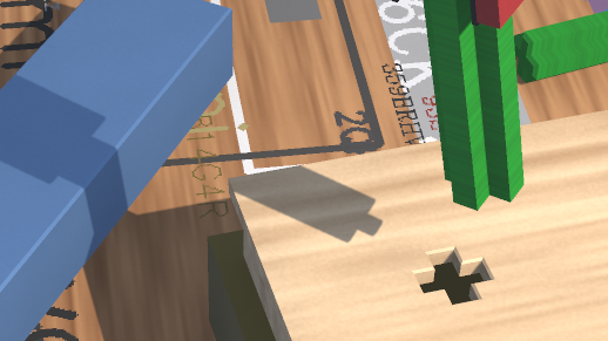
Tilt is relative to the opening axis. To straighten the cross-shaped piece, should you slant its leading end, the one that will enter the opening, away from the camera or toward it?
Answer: toward

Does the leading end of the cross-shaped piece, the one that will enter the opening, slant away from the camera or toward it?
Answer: away

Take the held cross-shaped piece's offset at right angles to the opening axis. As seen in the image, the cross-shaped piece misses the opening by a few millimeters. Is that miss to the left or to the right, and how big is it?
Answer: To the right, 3 mm

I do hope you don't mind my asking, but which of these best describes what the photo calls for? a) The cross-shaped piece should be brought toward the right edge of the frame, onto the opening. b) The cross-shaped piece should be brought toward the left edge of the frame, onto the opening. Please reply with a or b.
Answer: b

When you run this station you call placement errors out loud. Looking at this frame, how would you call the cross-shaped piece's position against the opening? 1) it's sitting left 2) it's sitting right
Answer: 2

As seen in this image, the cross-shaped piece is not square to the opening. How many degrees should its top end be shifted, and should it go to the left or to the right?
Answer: 10 degrees, to the right

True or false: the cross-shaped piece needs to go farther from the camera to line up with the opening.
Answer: True
